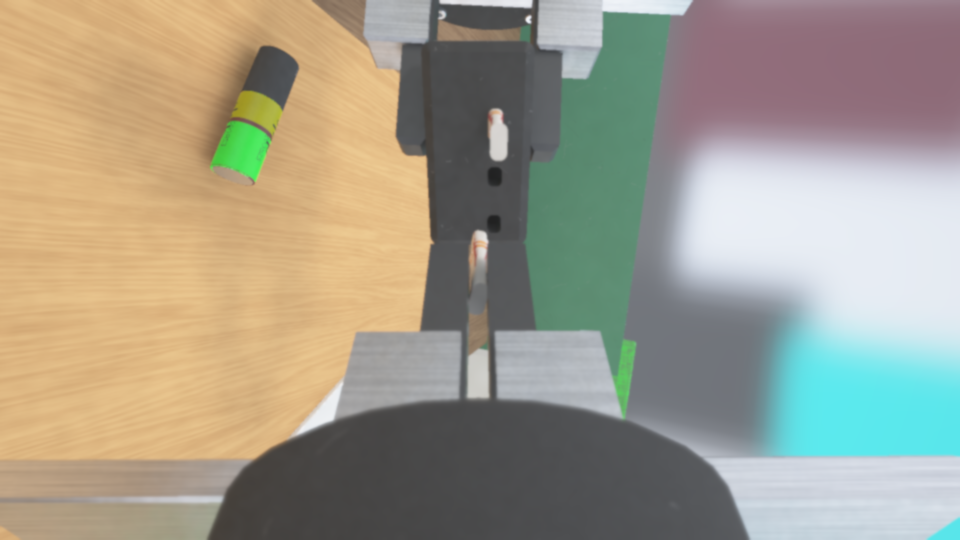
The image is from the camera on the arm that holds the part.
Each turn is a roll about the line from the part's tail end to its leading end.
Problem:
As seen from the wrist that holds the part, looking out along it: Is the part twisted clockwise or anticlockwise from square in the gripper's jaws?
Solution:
Clockwise
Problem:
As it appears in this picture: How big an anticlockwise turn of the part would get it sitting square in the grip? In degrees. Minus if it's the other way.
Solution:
+12
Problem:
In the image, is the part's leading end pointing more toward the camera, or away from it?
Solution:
Away
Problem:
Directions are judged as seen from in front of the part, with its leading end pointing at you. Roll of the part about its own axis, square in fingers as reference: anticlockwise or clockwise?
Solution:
Anticlockwise
